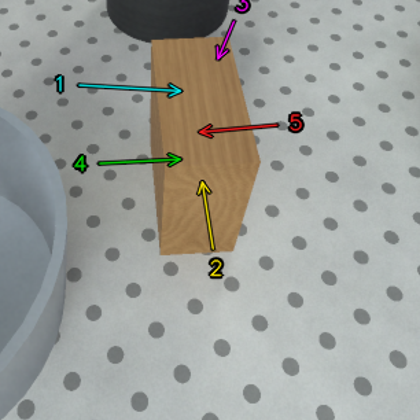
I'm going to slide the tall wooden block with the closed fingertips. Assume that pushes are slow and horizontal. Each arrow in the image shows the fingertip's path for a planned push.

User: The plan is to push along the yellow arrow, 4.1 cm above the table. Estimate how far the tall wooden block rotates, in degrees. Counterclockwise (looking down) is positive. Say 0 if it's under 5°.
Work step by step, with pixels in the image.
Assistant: The push goes from [213, 249] to [202, 182].
In the image, it goes mostly up.
The center of mass is at [193, 148]. Projected to the push's height, it's at [195, 135].
The push's line passes through the center of mass.
Pushing up, through the center of mass, slides it with almost no turn.
Answer: 0
